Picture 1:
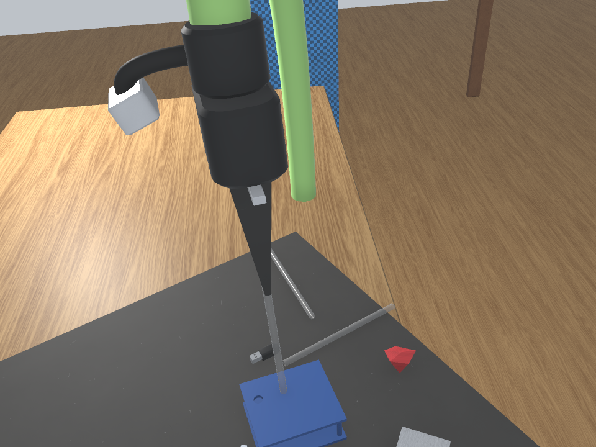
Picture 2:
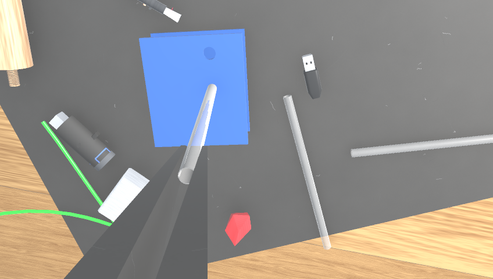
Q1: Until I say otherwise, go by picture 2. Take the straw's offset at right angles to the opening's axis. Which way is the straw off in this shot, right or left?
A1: It's off to the right.

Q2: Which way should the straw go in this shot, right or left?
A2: It should go left.

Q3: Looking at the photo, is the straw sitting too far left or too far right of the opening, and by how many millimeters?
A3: Too far right, 1.3 mm

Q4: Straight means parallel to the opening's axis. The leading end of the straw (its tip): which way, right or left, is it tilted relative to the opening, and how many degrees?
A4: Left, 4°

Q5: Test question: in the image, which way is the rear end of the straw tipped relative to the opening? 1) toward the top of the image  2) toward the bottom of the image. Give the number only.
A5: 1

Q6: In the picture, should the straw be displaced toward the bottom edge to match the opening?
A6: No

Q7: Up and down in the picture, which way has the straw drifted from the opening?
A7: Down
